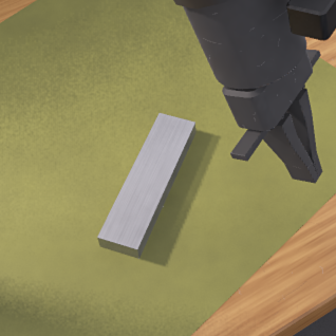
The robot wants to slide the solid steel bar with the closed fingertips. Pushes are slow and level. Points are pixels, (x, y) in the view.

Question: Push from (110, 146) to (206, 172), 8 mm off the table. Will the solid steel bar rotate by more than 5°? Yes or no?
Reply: Yes
